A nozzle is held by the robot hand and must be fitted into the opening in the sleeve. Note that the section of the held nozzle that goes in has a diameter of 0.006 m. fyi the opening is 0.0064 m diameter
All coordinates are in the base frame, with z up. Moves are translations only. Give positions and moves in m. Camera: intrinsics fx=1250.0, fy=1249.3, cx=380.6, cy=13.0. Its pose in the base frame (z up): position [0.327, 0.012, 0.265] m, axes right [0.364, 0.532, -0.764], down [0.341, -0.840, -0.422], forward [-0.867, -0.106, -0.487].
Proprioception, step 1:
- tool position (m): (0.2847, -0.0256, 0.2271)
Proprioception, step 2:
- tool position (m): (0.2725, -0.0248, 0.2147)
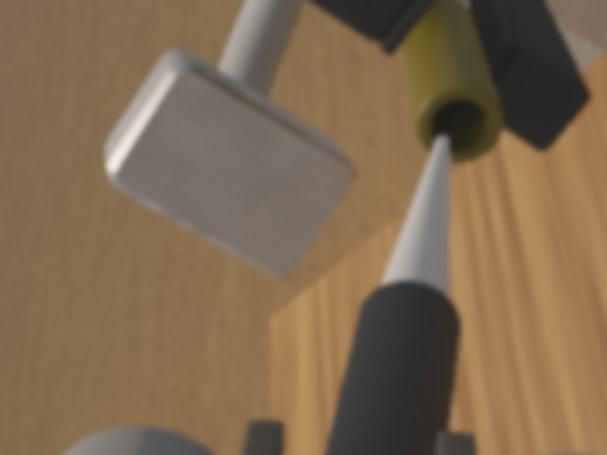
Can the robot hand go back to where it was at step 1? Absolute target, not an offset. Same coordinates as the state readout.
(0.2847, -0.0256, 0.2271)
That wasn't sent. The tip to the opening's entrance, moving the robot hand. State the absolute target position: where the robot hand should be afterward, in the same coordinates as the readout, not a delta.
(0.2646, -0.0241, 0.2085)
